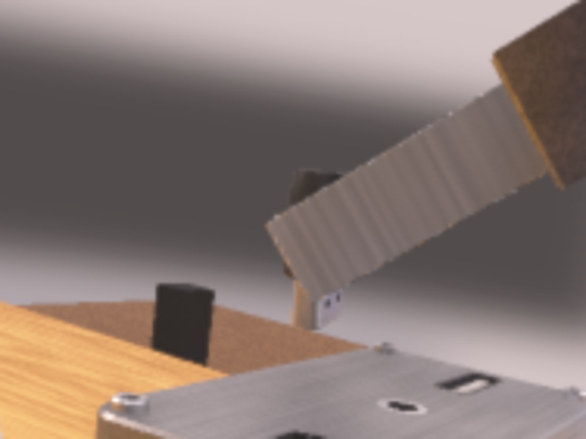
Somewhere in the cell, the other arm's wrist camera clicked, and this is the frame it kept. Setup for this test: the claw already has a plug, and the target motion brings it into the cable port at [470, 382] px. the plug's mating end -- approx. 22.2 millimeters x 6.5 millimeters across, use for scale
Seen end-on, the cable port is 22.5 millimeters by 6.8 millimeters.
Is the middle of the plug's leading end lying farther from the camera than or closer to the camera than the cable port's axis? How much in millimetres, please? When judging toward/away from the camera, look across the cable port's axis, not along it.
Hard to tell from this view: somewhere between 1 mm closer and 12 mm farther. A closer look or another angle would help.
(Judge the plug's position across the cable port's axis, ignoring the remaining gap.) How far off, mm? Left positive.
35 mm
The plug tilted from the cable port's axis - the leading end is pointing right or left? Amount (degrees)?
Right, 4°
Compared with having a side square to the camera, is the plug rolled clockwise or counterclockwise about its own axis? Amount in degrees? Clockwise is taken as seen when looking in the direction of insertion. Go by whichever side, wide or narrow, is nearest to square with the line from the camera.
Clockwise, 14°
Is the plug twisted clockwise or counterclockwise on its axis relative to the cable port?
Counterclockwise
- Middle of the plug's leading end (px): (317, 320)
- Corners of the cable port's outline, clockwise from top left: (435, 386), (474, 373), (501, 379), (465, 393)
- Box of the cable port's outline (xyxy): [435, 373, 501, 393]
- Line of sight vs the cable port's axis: 78°
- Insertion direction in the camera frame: [-0.15, 0.96, 0.21]
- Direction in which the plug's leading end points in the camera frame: [-0.08, 0.97, 0.24]
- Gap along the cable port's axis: 8 mm
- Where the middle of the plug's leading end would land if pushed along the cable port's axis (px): (313, 355)
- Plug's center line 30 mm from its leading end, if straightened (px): (336, 182)
